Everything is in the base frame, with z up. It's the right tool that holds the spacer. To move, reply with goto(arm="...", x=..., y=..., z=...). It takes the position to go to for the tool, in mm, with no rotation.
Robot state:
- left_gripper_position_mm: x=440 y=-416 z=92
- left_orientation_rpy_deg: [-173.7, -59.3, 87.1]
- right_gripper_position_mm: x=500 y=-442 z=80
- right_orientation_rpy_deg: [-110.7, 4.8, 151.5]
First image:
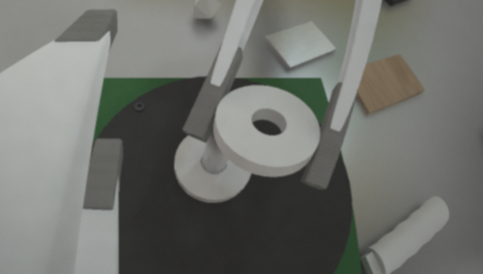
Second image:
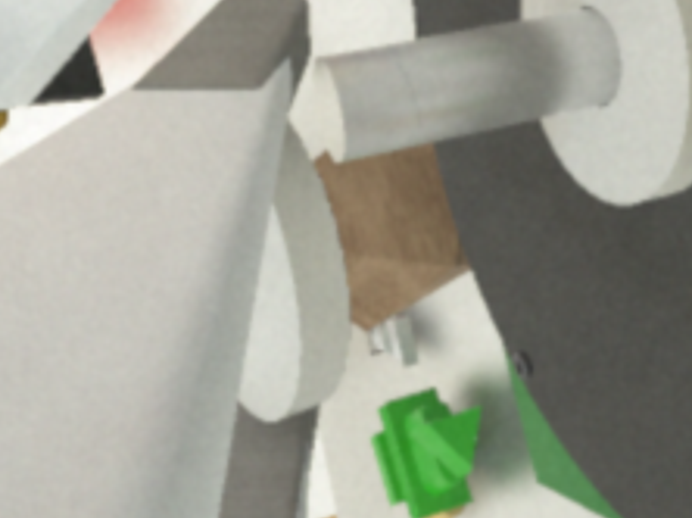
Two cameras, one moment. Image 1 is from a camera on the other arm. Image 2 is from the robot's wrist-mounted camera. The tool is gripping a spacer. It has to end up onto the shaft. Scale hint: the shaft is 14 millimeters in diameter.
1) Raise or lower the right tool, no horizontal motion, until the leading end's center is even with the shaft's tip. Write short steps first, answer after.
Now at x=500 y=-442 z=80
Move by x=0 y=0 z=-10
x: 500 + 0 = 500
y: -442 + 0 = -442
z: 80 - 10 = 70
Answer: goto(arm="right", x=500, y=-442, z=70)
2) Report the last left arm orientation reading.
[-173.7, -59.3, 87.1]
